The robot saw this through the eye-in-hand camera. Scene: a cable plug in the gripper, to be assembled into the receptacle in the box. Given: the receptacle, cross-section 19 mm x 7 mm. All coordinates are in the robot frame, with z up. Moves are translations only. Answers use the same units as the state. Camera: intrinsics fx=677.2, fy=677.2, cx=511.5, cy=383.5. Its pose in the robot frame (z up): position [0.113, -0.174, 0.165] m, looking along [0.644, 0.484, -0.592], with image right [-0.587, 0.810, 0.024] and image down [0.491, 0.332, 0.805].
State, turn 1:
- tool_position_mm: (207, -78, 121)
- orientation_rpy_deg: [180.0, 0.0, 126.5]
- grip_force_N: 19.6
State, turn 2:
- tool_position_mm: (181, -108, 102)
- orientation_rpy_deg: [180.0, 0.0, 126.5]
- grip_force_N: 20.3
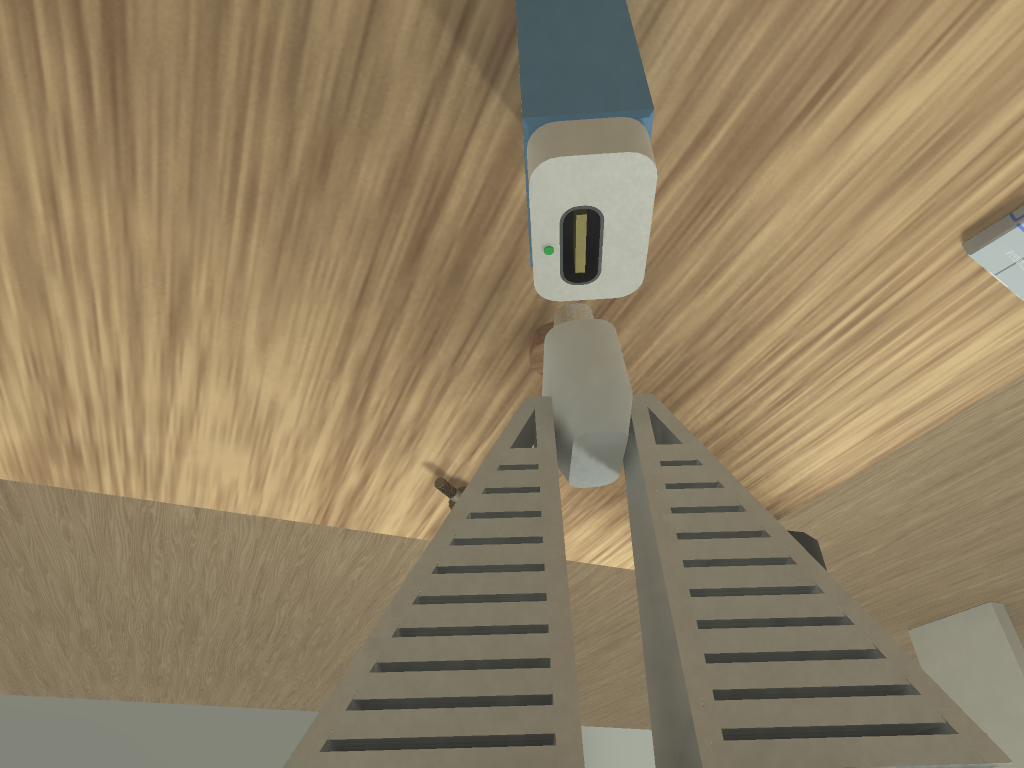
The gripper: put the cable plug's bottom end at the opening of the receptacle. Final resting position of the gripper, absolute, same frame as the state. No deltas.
(176, -107, 82)
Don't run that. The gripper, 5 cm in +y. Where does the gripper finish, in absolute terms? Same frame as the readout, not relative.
(181, -58, 102)
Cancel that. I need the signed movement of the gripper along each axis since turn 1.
(-26, -30, -19)
